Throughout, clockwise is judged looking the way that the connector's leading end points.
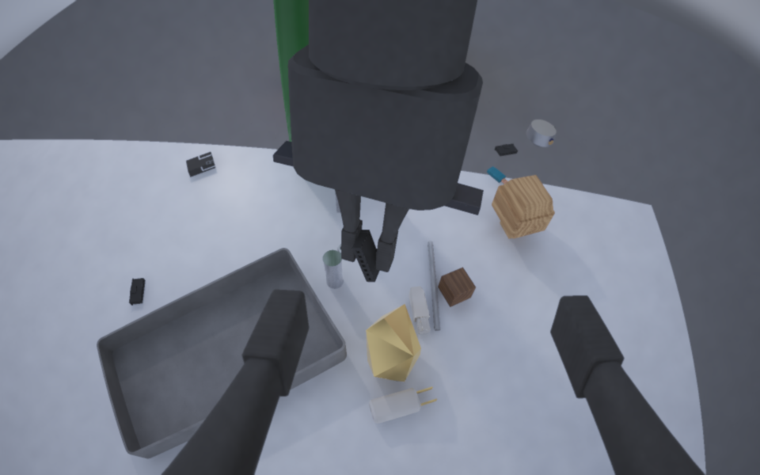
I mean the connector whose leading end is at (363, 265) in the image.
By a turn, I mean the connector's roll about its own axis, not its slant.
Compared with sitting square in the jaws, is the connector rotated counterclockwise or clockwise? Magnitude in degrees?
21° clockwise
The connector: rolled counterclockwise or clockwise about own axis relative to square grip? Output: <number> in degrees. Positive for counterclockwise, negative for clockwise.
-21
